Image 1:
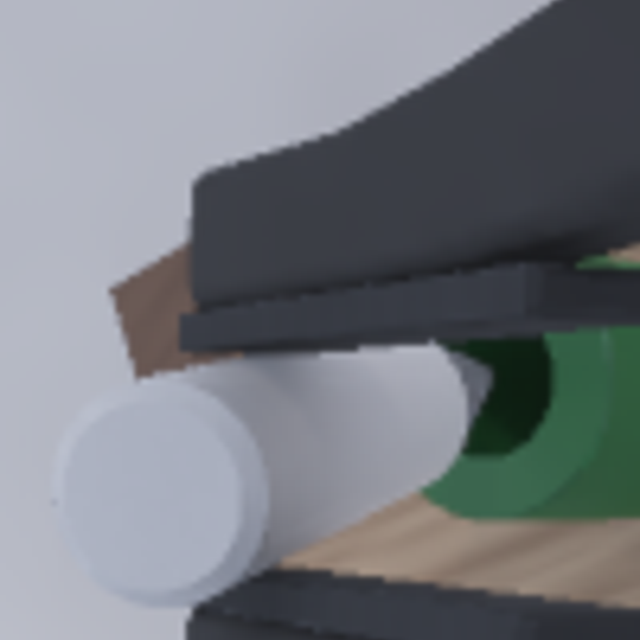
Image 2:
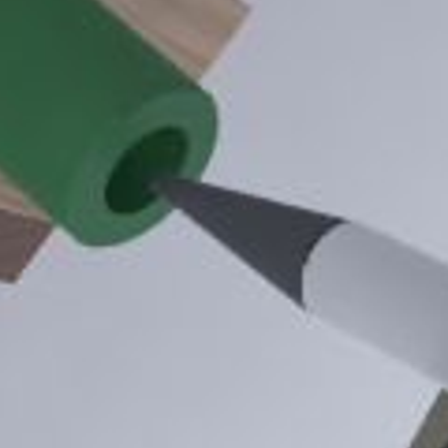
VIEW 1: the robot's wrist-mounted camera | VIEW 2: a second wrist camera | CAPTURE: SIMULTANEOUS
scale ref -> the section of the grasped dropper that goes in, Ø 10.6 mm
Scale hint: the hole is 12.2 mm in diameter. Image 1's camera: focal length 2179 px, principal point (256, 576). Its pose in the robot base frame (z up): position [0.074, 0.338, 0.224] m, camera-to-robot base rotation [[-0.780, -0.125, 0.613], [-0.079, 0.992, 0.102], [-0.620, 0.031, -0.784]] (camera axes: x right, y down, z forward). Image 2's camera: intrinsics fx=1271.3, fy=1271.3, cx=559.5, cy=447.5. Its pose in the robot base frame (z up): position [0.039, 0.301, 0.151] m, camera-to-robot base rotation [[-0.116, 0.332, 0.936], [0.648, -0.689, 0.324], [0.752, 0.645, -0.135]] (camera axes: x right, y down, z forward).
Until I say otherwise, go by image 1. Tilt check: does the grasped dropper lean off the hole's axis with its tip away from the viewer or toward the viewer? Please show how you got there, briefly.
Tip at (478, 378)
50 mm back along its center line: (288, 447)
If it were straight, that would be at (30, 345)
The difference has a component of 225.7 px toward the viewer
At about 12.92 px/mm, that's 225.7 / 12.92 = 17.5 mm
Its back end leans asin(17.5 / 50) = 20° that way, so its tip points away from the viewer
Answer: away
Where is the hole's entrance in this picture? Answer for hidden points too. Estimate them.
(487, 381)
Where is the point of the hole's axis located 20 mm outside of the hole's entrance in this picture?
(337, 370)
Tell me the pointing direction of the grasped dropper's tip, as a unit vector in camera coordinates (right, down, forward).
[0.31, -0.16, 0.94]
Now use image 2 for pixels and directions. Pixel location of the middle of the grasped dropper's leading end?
(156, 180)
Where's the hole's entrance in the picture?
(147, 171)
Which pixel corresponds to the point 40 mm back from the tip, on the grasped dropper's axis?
(427, 315)
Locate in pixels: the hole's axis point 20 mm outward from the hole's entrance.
(276, 283)
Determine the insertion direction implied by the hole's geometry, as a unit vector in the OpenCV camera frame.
[-0.75, -0.64, 0.14]
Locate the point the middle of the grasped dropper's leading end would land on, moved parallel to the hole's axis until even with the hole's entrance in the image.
(146, 171)
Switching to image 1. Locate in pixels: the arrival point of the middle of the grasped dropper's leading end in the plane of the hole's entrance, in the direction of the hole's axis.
(489, 379)
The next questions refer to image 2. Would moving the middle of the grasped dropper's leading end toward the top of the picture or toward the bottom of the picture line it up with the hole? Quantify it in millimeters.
up, 0.1 mm
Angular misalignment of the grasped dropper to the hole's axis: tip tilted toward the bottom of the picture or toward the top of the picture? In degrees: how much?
down, 11 degrees
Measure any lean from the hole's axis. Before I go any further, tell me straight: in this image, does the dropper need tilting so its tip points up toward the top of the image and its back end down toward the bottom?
Yes
